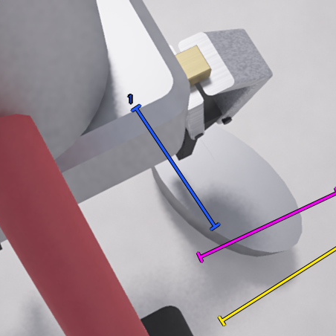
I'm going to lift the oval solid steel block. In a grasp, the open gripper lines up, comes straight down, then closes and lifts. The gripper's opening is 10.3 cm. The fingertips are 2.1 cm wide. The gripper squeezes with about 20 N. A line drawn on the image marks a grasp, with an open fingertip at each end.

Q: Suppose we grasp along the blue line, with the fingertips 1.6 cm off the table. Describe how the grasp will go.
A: A finger hits the oval solid steel block on the way in.
